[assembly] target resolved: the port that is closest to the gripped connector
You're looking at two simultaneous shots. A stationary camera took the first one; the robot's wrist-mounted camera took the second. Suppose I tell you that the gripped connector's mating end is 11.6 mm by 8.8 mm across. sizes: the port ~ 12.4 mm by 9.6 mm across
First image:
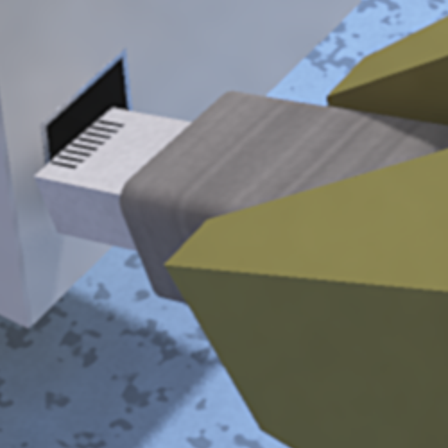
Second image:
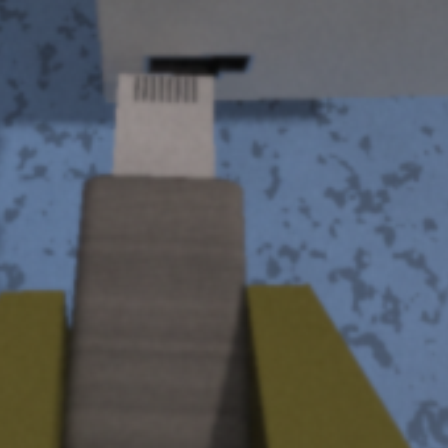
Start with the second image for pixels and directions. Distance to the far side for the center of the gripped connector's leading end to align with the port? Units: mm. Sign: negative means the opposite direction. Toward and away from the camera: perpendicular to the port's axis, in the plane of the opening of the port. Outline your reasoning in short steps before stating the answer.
The second image: leading end at (165, 88), port at (198, 64)
The first image: leading end at (83, 169), port at (87, 119)
Let g be the gap along the axis, d the offset away from the second image's camera, and s the offset to the right in the second image
s ≈ -4.2 mm
In the second image it looks 2.8 mm out along the axis: 0.96 g + 0.28 d = 2.8
In the first image it looks 4.6 mm across the axis (down is positive): 0.63 d - 0.78 s = 4.6
Solving: g = 2.3 mm, d = 2.1 mm
Answer: -2.1
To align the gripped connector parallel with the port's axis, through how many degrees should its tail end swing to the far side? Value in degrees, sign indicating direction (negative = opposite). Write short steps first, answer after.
If it were straight, the gripped connector would be seen about 75° from end-on
It's seen about 58° from end-on
Its tail end leans 75 - 58 = 17° to the near side, so its leading end points to the far side
Answer: 17
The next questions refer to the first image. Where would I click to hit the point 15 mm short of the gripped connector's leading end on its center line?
(193, 192)
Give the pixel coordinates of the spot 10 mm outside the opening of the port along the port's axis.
(170, 154)
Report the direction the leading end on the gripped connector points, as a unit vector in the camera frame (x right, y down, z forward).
[-0.69, -0.02, 0.72]
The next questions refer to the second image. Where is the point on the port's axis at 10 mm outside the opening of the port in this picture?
(202, 146)
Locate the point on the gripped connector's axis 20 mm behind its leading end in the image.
(161, 243)
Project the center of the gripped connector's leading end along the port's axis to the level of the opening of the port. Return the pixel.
(165, 70)
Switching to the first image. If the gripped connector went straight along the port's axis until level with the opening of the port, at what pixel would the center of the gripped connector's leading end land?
(64, 161)
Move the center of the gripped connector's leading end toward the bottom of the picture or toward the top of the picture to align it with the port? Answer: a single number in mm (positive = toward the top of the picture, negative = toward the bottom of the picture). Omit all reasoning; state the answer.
4.6
